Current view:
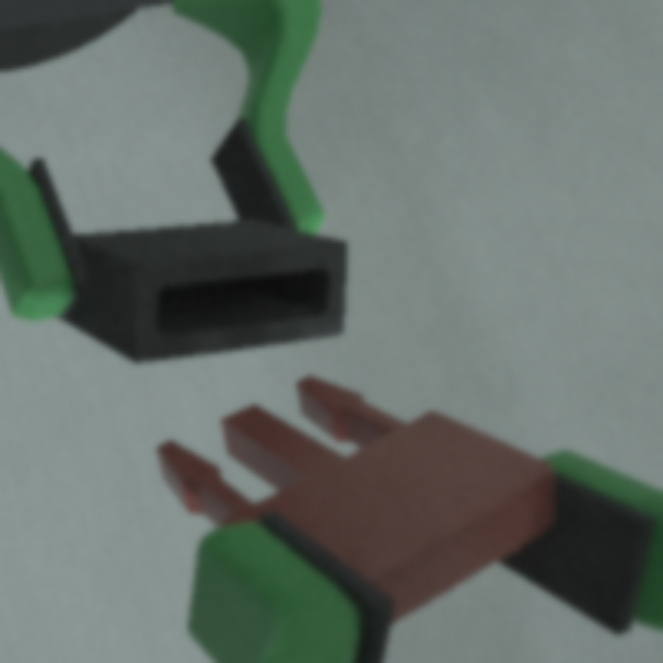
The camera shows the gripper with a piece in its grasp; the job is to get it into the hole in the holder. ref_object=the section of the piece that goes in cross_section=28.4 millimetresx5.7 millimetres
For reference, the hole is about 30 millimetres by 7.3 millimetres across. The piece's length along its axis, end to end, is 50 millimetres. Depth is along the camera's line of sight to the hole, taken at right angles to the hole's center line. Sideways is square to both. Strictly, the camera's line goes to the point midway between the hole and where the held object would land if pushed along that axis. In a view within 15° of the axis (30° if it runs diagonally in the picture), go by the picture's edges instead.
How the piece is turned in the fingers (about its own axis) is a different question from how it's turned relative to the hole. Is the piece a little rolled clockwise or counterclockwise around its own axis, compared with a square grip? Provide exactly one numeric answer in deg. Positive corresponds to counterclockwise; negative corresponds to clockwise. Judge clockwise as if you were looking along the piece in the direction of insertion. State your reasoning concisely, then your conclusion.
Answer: Across its leading end, its midline runs from (159, 464) to (314, 391)
Square in the fingers, that would run from (157, 439) to (315, 415)
So it's rolled about 17° counterclockwise
Answer: 17
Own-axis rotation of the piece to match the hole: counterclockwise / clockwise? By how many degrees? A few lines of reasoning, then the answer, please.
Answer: Across its leading end, its midline runs from (159, 464) to (314, 391)
Matched to the hole, that would run from (157, 439) to (315, 415)
So it's rolled about 17° counterclockwise
Answer: 17 degrees clockwise
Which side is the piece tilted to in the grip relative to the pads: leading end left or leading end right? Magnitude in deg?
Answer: 0 degrees
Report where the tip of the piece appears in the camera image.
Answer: (239, 427)
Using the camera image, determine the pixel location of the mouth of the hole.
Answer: (246, 301)
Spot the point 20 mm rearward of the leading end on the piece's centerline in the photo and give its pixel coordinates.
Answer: (310, 474)
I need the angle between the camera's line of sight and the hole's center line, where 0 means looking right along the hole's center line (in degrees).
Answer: 33
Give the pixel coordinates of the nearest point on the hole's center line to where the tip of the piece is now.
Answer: (276, 312)
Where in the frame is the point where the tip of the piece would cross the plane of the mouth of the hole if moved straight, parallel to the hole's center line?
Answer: (212, 411)
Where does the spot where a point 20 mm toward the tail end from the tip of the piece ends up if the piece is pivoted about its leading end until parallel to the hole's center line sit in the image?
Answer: (314, 472)
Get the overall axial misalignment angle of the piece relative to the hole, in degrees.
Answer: 2
